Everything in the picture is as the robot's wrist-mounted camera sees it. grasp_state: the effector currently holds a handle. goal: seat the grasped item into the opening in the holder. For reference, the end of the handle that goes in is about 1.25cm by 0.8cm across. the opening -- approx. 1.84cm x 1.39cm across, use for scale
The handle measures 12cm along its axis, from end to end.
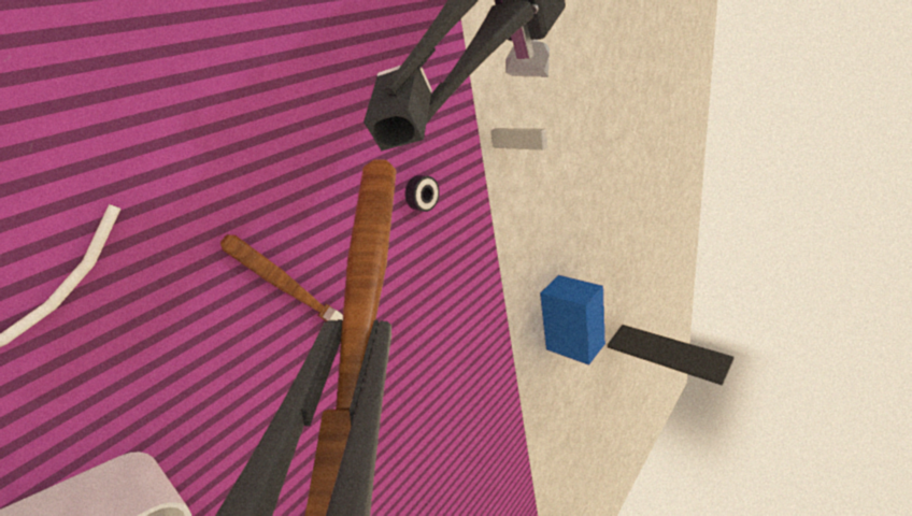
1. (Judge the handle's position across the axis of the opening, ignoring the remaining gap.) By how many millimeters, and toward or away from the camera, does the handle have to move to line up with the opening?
6 mm away from the camera.
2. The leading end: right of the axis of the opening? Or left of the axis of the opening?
left
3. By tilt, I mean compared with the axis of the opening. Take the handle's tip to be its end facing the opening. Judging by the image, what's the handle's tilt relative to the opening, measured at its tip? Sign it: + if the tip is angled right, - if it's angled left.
-4°
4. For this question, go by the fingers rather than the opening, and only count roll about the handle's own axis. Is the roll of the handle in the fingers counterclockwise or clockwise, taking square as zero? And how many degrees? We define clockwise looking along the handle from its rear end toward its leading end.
0°
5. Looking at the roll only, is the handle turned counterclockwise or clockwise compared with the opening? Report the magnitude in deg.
21° clockwise
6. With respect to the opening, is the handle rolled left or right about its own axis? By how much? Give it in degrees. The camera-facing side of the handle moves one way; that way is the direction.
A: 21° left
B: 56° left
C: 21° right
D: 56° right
C
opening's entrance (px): (393, 131)
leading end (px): (380, 164)
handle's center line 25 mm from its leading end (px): (373, 212)
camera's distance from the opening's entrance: 20.4 cm
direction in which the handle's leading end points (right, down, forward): [-0.01, -0.79, 0.61]
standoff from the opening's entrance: 28 mm
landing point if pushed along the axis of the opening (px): (391, 119)
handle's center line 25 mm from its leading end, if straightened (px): (368, 212)
